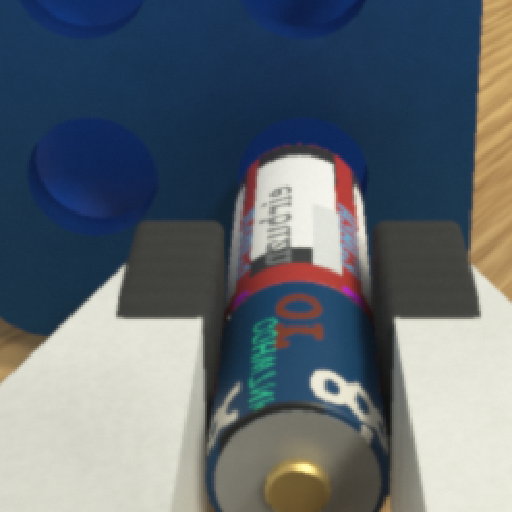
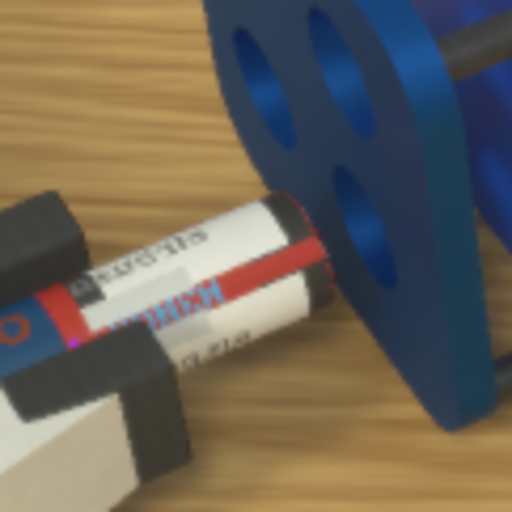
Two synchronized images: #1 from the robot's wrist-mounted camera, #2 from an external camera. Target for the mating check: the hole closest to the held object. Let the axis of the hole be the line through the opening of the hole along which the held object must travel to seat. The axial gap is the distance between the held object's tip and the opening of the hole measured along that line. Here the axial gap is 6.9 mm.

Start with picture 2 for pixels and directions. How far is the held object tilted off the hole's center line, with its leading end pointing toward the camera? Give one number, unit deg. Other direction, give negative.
0

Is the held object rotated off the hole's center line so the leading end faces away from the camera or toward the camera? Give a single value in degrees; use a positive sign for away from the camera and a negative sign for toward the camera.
0

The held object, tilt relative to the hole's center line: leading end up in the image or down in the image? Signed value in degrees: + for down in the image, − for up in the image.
0
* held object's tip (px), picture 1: x=299, y=200
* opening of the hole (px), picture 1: x=303, y=178
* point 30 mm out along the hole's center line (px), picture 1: x=303, y=306
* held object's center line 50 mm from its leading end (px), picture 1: x=297, y=483
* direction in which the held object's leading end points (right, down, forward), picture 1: [0.00, -0.34, 0.94]
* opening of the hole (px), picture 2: x=364, y=227
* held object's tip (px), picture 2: x=308, y=246
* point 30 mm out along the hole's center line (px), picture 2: x=127, y=330
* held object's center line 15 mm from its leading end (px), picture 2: x=190, y=297
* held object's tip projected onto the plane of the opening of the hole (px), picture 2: x=362, y=222
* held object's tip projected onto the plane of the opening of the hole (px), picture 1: x=299, y=175

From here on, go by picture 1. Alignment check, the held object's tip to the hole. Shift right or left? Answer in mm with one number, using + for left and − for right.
-0.4

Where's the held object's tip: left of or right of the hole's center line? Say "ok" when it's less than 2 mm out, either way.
ok
